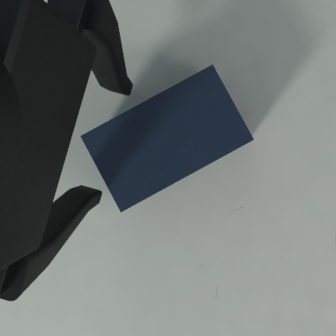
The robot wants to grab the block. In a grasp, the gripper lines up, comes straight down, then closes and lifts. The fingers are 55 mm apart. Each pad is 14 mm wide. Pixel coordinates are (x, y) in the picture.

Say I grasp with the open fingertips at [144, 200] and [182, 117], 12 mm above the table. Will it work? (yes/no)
no
